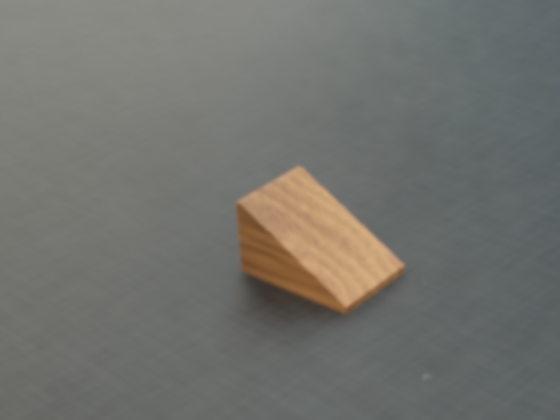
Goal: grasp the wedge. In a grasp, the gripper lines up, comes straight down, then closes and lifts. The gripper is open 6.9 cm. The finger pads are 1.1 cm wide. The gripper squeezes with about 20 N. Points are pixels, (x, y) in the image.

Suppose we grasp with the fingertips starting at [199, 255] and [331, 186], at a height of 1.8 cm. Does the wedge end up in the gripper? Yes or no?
Yes
